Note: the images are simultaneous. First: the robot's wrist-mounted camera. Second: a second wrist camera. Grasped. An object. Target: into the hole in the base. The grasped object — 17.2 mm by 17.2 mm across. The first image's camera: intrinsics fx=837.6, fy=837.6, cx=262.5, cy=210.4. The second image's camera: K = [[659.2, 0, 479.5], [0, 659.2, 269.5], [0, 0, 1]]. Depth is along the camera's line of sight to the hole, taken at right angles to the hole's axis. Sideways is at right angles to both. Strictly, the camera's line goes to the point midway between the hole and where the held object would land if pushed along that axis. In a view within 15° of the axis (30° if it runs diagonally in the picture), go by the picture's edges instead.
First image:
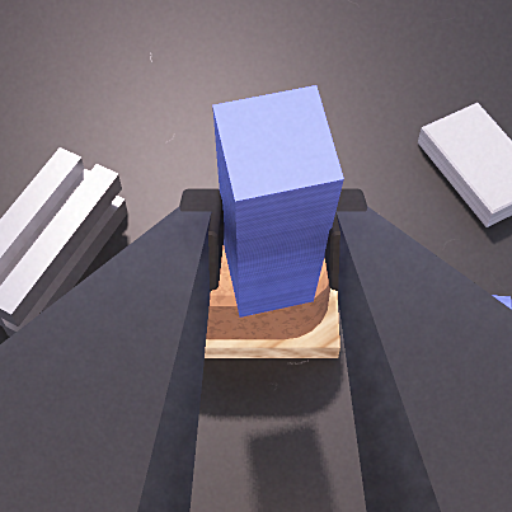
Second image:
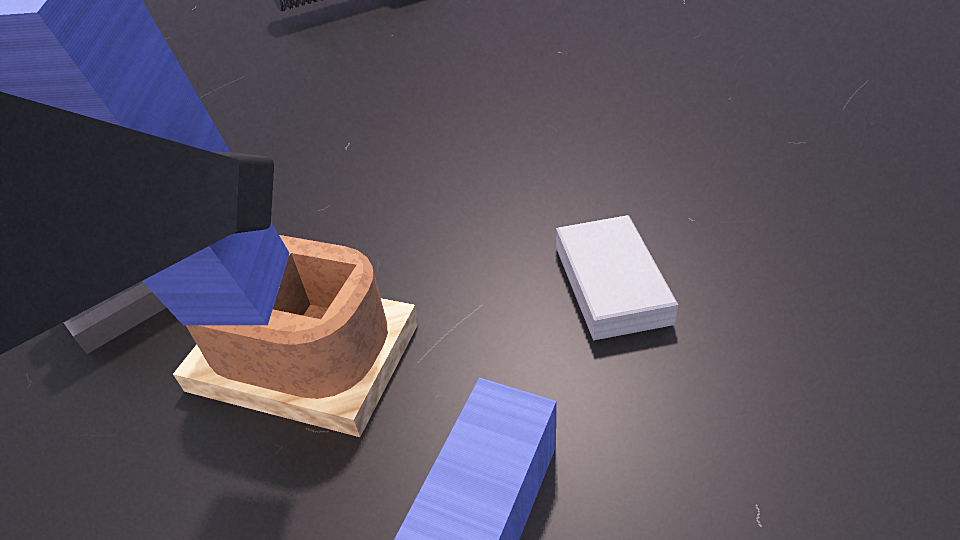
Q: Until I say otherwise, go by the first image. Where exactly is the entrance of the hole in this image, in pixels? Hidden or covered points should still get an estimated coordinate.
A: (279, 246)
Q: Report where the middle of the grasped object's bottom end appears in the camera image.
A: (268, 274)
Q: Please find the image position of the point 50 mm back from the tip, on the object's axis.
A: (274, 184)
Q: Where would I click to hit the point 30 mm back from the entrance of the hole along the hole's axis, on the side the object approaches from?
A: (281, 177)
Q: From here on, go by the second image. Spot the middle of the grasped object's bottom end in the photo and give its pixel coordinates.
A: (238, 288)
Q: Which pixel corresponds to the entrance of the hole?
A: (305, 284)
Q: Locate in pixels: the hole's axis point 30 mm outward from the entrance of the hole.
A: (265, 175)
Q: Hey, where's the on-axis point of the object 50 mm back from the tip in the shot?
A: (87, 84)
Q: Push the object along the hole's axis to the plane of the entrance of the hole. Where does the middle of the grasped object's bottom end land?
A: (258, 330)
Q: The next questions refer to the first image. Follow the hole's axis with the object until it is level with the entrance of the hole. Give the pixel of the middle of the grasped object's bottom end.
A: (268, 299)
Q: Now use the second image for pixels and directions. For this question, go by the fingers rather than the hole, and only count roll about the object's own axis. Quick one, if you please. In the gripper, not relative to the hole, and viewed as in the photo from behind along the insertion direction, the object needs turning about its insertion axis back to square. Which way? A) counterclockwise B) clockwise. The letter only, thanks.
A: B
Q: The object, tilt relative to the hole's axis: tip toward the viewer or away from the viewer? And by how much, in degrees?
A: Away, 8°
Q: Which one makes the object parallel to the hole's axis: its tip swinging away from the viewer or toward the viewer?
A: Toward
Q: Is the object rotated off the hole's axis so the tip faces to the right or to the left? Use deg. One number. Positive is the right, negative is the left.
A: 7
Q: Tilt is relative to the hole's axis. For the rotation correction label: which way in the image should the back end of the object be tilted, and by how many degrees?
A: Right, 7°
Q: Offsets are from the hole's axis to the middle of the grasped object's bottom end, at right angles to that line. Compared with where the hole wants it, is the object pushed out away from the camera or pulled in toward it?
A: Pulled in
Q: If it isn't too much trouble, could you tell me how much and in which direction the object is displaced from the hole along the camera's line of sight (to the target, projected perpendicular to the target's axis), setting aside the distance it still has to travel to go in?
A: 8 mm toward the camera
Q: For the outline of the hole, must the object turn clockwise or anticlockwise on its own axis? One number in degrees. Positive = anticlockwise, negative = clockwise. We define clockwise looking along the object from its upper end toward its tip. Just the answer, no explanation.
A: -13
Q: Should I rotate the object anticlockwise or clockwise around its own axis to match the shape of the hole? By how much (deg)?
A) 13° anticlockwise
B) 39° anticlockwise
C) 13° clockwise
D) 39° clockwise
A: C
